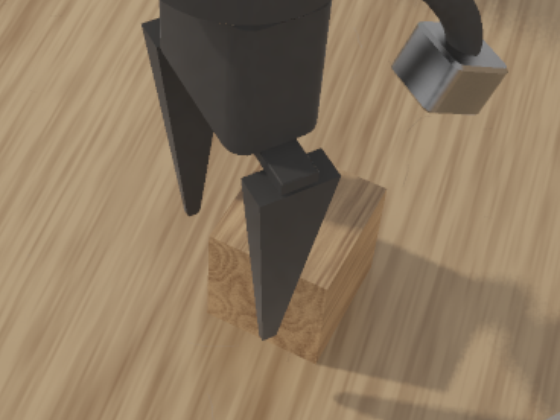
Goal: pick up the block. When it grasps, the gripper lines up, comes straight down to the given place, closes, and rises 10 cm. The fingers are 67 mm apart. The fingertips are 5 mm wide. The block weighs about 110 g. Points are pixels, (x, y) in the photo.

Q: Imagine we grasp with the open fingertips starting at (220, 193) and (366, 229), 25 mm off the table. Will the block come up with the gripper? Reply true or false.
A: false
